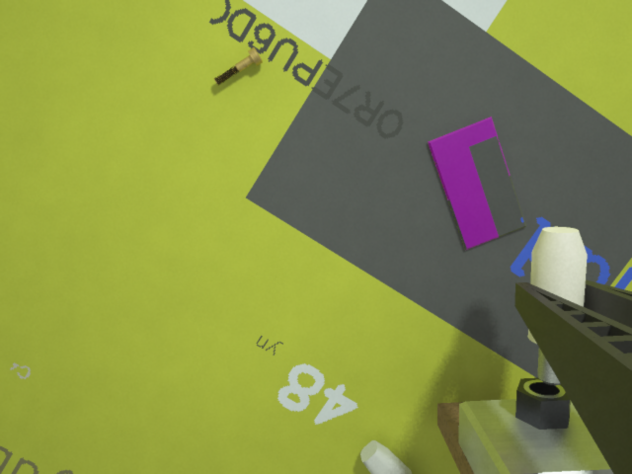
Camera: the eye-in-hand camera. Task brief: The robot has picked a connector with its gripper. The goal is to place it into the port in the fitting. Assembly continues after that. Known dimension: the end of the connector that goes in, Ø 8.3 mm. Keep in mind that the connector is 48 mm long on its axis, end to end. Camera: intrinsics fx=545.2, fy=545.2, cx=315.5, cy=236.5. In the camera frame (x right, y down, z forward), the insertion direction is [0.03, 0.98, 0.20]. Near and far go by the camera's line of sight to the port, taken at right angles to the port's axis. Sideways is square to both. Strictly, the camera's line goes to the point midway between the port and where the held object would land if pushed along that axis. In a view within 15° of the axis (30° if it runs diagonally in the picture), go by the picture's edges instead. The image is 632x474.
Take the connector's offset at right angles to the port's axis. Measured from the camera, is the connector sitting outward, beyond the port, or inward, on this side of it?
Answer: Outward

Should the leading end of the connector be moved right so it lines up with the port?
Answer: no

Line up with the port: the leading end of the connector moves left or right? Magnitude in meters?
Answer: 0.0020 m left

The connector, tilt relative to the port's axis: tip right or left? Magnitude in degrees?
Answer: 0 degrees

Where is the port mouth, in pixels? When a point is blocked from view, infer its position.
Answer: [544, 388]

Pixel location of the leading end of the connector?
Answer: [551, 381]

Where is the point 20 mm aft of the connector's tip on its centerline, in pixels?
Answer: [555, 320]

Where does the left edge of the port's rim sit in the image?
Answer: [528, 386]

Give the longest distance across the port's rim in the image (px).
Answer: 31

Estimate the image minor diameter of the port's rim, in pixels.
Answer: 13

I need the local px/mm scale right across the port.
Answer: 3.5

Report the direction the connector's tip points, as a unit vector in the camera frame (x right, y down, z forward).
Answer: [0.03, 0.98, 0.20]

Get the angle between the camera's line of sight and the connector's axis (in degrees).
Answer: 65

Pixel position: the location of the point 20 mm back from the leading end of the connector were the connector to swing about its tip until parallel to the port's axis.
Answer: [555, 320]

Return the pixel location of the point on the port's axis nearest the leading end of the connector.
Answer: [544, 381]

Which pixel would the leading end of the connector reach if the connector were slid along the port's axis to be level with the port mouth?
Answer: [551, 388]

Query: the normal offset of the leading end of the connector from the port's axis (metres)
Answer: 0.0023
